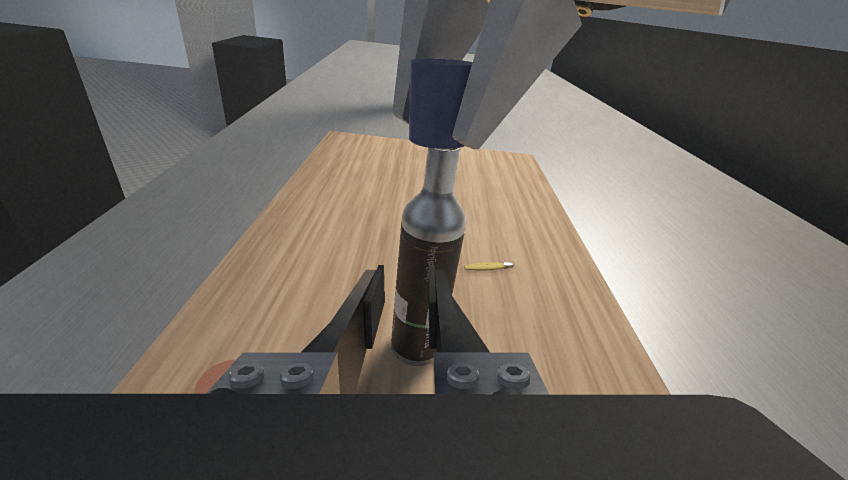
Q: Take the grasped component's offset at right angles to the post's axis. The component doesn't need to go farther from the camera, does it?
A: Yes, it does.

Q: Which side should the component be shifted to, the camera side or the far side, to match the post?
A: The far side, 34.8 mm.

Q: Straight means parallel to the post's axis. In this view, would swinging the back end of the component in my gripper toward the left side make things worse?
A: Yes

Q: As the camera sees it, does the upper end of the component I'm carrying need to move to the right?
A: Yes

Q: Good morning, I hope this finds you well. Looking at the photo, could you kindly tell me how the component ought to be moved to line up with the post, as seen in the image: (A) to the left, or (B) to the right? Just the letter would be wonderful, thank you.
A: B

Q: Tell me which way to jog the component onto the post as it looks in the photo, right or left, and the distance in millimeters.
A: Right, 1.9 millimeters

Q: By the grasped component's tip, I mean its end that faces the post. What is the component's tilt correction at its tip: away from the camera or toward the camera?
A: The tip needs 3° away from the camera.

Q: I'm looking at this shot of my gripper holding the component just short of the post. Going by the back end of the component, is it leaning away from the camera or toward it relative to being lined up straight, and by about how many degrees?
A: Away from the camera, 3°
